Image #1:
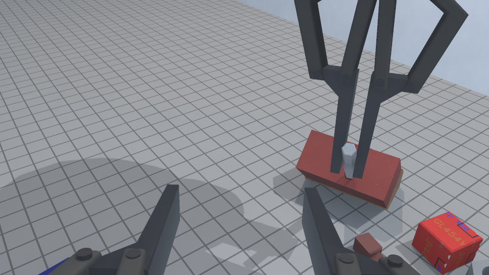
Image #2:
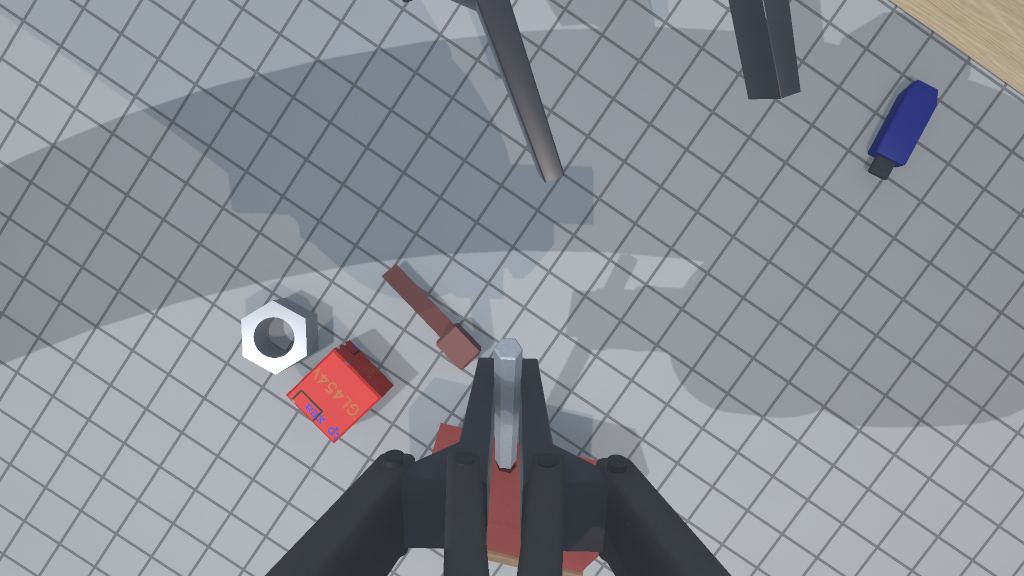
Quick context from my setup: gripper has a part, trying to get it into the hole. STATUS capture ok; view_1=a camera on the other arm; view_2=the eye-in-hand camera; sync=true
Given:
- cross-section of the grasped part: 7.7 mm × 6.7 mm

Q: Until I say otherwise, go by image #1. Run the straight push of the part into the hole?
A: No. Swing the part's back end 7 degrees to the left and 3 degrees toward the top of the picture, pivoting on its tip. Roll it 10 degrees clockwise, as seen from its back end. Move the part 0.001 m to the left. Then push it straight in.
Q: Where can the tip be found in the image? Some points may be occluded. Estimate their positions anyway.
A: (350, 173)
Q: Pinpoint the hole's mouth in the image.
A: (349, 174)
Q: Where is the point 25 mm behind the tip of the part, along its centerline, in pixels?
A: (349, 166)
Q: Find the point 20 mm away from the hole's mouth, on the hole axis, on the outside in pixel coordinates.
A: (345, 167)
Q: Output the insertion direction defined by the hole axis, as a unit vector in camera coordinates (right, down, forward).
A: [0.37, 0.30, 0.88]
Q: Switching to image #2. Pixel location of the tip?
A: (505, 459)
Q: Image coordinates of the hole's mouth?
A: (506, 462)
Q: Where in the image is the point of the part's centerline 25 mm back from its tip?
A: (506, 429)
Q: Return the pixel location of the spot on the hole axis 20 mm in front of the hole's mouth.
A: (514, 440)
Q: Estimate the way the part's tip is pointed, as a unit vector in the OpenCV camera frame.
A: [-0.02, 0.63, 0.78]
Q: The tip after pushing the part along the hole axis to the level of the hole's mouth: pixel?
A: (504, 462)
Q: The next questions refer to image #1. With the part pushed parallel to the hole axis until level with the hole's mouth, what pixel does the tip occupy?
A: (350, 174)
